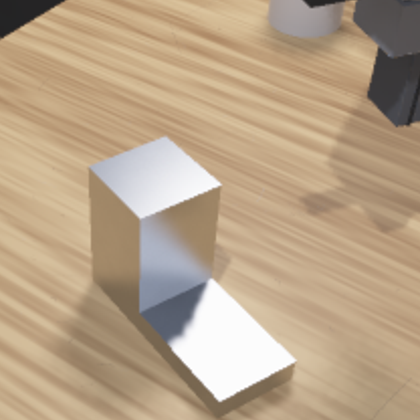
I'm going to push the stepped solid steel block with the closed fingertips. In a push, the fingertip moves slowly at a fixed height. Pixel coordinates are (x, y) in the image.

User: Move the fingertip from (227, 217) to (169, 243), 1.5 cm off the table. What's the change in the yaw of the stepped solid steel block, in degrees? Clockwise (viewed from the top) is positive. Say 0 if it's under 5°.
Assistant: -20
